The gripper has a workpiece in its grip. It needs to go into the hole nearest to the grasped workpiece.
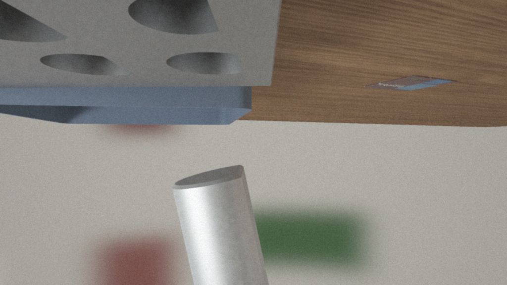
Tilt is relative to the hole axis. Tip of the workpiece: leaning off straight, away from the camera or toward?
Toward
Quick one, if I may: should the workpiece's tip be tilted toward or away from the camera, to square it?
Away
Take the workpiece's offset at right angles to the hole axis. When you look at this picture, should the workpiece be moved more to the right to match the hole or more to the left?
left
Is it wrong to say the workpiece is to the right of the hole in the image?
No
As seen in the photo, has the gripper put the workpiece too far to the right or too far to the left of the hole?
It has put it too far to the right.
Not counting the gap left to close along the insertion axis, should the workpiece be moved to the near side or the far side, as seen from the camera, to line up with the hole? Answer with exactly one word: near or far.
far
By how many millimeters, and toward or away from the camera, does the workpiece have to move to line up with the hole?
2.2 mm away from the camera.
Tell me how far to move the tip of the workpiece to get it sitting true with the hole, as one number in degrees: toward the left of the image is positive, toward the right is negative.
-12°
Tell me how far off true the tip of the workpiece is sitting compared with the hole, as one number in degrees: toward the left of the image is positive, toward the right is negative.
12°
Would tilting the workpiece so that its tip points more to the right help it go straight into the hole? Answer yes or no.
yes
